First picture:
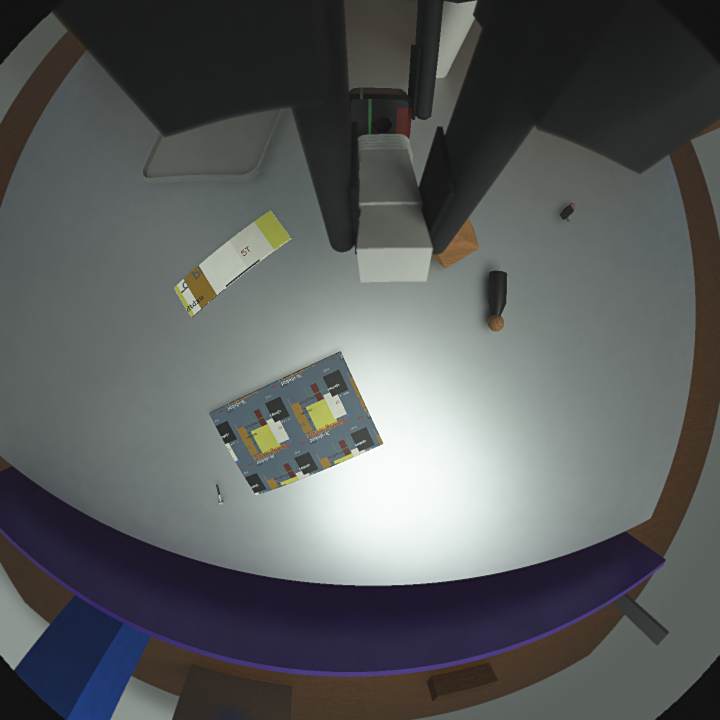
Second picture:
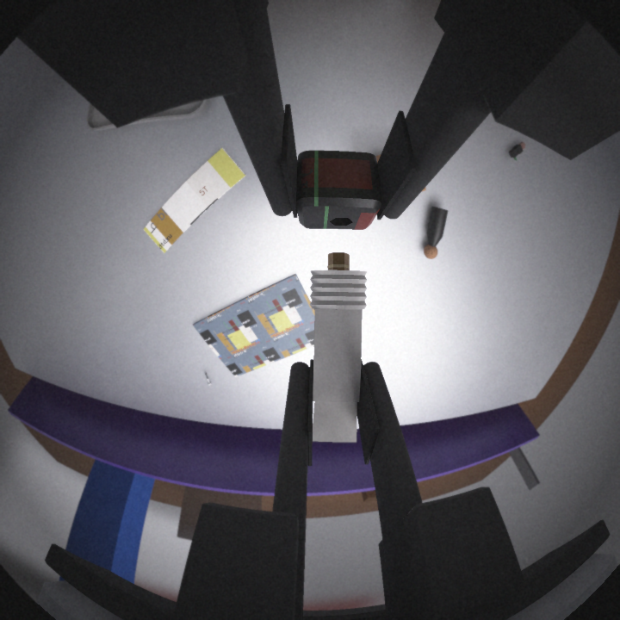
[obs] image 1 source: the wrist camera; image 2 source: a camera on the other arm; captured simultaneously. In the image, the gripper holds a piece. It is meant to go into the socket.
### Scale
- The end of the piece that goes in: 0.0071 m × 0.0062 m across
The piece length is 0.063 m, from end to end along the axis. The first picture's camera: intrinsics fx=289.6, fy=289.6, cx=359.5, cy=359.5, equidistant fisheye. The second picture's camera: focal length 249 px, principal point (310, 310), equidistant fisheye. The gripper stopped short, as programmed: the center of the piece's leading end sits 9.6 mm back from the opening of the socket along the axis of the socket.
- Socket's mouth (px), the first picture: (382, 125)
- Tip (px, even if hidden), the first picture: (382, 141)
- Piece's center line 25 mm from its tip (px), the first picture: (385, 174)
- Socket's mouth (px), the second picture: (341, 221)
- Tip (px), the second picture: (338, 253)
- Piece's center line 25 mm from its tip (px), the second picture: (337, 330)
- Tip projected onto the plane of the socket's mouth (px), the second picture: (338, 226)
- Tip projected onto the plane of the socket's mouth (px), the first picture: (380, 133)

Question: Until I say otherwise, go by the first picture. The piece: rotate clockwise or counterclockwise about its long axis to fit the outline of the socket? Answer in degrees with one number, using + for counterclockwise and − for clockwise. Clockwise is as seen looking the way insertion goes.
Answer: -3

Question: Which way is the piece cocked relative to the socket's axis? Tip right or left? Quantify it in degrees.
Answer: 1° right

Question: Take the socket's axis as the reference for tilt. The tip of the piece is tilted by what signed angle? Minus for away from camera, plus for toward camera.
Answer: +5°

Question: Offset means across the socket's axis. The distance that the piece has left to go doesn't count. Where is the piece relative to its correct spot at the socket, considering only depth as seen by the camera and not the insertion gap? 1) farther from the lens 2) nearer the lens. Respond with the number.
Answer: 1

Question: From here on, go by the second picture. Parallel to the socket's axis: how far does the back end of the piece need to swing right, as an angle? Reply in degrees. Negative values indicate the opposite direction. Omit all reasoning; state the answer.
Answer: 1

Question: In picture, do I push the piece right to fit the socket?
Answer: Yes

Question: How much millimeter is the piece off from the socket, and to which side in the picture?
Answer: 1 mm to the left

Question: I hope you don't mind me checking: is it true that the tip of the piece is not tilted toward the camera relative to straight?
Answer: No

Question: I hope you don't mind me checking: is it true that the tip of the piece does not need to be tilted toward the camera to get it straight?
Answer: Yes
